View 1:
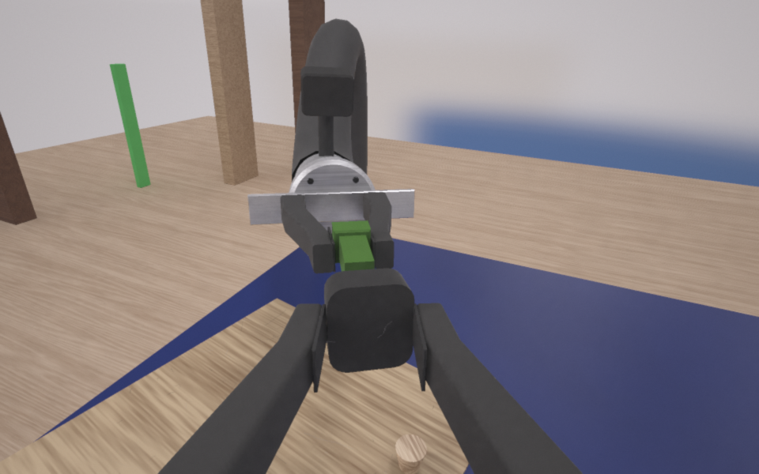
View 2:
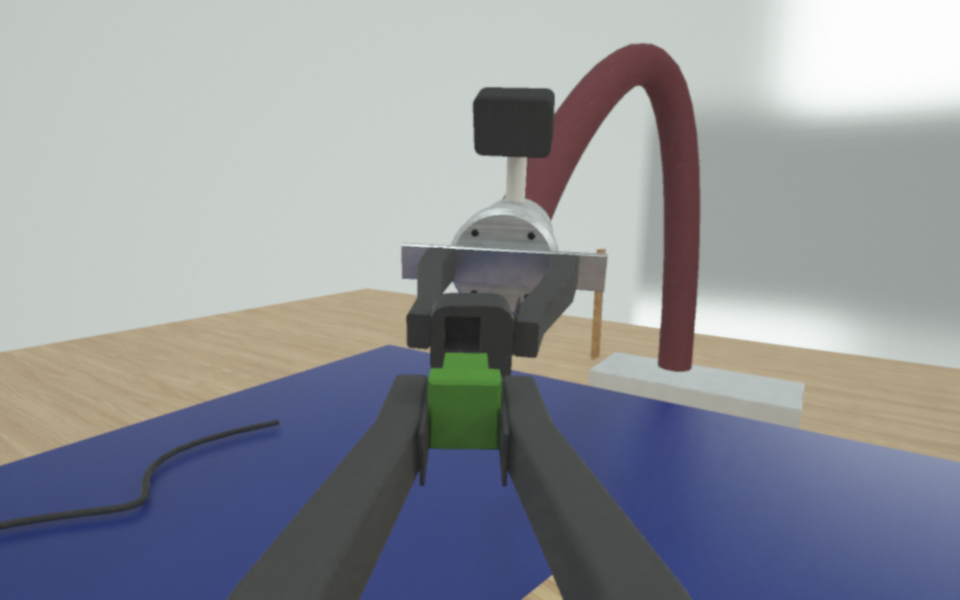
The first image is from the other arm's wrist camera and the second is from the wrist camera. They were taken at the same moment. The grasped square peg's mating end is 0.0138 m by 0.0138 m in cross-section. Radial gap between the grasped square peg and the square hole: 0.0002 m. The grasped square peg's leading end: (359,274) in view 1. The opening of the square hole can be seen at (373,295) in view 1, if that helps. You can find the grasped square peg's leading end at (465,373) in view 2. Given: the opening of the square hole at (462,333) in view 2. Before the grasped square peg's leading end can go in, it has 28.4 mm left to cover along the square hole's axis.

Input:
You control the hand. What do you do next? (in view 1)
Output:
Swing the grasped square peg's back end 4 deg left and 9 deg farther from the camera, pivoting on its leading end. Shift the grasped square peg 2 mm right and 2 mm closer to the camera. Then slide it straight in.
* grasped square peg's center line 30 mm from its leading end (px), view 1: (351,244)
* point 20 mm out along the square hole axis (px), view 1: (365,276)
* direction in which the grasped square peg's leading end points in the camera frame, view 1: [0.18, 0.45, -0.87]
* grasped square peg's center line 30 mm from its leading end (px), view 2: (464,404)
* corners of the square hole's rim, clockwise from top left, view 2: (443,316), (481,316), (480,350), (443,350)
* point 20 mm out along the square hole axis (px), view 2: (461,355)
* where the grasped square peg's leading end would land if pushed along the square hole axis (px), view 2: (466,340)
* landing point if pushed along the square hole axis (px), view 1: (369,301)
